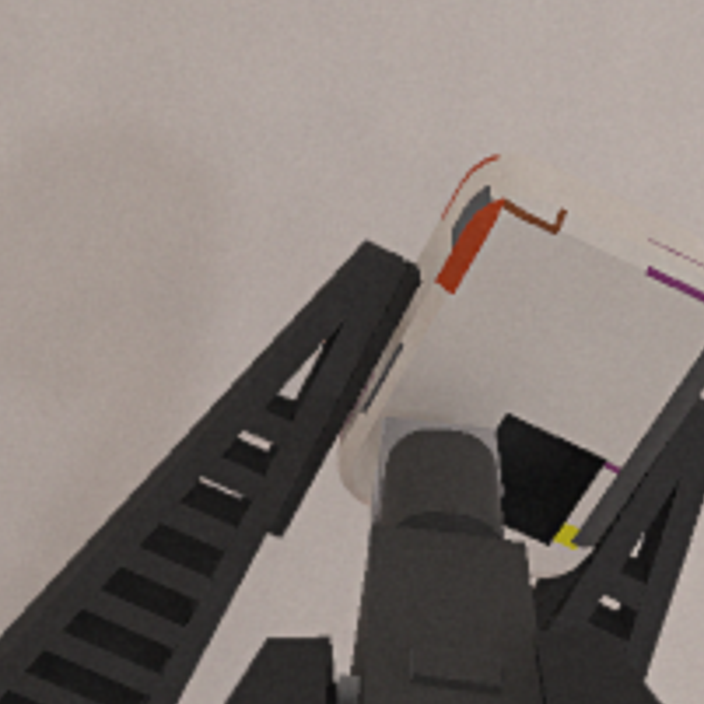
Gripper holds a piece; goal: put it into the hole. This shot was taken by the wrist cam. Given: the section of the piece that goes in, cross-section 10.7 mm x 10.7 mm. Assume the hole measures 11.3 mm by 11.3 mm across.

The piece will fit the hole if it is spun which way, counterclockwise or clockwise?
clockwise
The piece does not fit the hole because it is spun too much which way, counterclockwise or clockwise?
counterclockwise
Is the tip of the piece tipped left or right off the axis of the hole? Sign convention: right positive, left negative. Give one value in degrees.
0
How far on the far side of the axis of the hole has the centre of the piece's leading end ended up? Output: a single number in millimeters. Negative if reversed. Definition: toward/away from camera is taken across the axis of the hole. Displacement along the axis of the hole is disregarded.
-4.6
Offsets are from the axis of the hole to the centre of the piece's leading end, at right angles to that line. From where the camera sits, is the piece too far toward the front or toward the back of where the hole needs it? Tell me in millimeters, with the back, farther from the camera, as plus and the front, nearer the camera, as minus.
-4.6 mm
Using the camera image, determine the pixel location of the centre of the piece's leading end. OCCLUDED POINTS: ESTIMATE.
(430, 468)
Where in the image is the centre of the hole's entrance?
(528, 480)
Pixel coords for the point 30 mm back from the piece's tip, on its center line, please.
(435, 639)
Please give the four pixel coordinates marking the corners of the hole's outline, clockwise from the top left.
(506, 412), (608, 459), (549, 546), (450, 501)
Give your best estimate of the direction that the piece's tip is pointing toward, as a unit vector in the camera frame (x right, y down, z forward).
[0.14, -0.48, 0.86]
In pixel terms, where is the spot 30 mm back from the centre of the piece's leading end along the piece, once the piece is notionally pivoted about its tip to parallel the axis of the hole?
(435, 639)
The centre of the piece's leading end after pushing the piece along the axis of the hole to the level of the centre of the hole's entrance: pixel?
(430, 448)
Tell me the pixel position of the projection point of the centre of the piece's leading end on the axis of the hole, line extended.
(531, 501)
